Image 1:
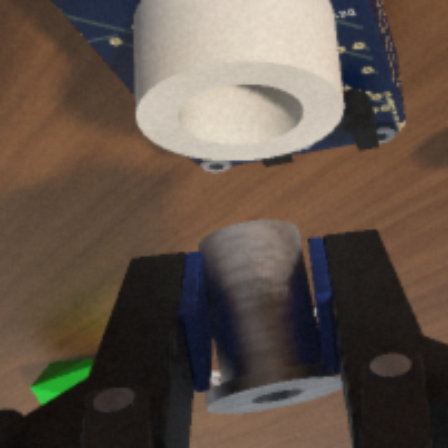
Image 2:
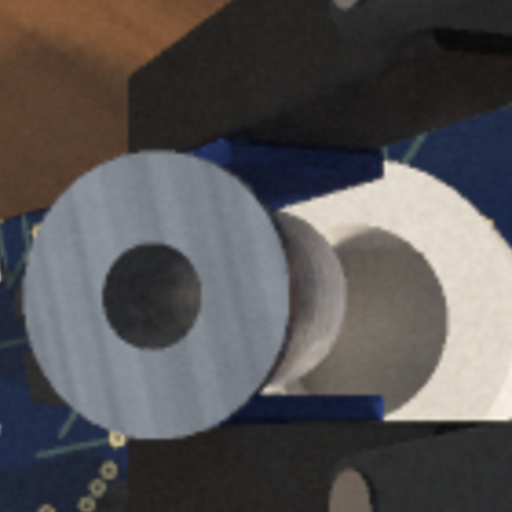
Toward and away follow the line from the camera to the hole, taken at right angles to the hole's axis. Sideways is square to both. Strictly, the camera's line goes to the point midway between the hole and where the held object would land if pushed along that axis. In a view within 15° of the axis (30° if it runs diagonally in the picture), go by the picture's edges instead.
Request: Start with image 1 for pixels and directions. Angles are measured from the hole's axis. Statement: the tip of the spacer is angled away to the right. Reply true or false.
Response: false

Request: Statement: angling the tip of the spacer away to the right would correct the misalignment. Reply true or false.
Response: true

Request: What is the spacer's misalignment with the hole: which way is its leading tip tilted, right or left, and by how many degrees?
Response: Left, 6 degrees

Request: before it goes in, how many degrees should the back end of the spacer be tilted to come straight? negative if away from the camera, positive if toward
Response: +2°

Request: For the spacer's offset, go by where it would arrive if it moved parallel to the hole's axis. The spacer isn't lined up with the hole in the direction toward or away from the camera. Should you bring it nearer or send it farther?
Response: Nearer
